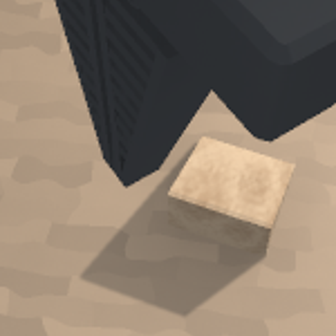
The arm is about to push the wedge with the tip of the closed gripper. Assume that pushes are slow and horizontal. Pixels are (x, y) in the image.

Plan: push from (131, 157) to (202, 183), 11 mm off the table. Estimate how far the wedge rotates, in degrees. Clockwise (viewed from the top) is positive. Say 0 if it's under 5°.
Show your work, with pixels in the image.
In the image, it goes mostly right.
The center of mass is at (229, 197).
The push's line passes through the center of mass.
Pushing right, through the center of mass, slides it with almost no turn.
Answer: 0
